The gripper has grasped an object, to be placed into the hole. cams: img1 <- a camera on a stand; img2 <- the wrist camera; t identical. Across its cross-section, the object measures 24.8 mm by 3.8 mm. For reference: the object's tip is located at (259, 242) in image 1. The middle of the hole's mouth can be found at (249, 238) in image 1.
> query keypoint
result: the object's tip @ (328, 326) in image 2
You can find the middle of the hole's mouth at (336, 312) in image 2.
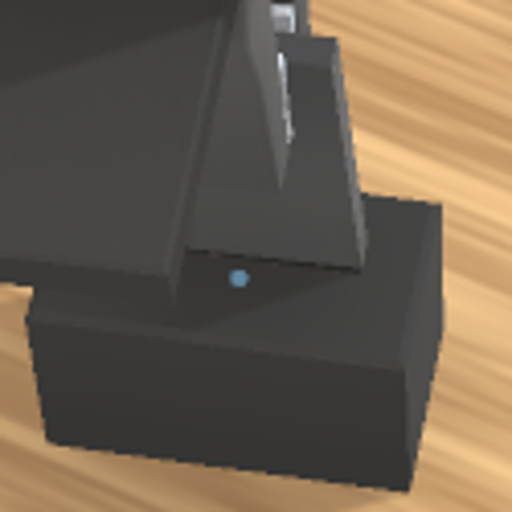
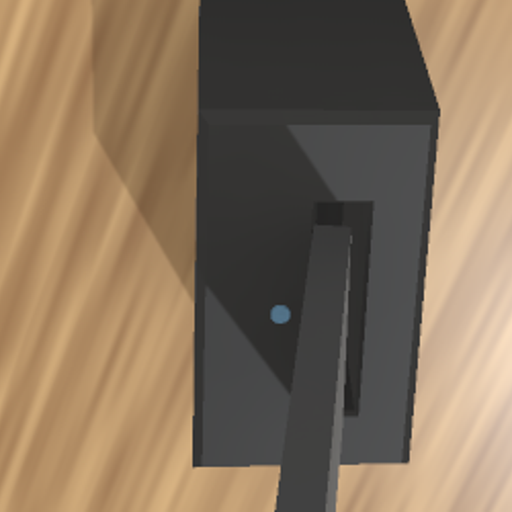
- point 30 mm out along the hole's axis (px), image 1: (236, 87)
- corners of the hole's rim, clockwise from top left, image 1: (143, 204), (364, 234), (356, 271), (133, 241)
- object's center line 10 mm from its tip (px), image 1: (252, 205)
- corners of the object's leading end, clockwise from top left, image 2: (314, 223), (351, 225), (342, 424), (307, 421)
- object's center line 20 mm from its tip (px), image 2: (313, 469)
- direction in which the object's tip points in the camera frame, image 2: [0.08, -0.34, 0.94]
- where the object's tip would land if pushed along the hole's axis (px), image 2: (328, 323)
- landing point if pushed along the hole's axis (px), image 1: (259, 245)

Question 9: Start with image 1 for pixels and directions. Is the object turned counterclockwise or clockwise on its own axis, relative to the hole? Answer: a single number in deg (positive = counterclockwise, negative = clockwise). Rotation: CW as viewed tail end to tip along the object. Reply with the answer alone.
1

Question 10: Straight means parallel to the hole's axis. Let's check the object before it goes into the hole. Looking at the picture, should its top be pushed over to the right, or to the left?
Right

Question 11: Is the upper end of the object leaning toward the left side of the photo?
Yes

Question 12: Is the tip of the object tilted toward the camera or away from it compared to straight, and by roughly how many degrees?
Away from the camera, 8°

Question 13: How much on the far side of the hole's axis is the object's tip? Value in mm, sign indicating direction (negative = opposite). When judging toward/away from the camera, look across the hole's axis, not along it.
-1

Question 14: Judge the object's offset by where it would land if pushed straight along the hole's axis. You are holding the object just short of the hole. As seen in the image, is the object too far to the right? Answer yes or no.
Yes
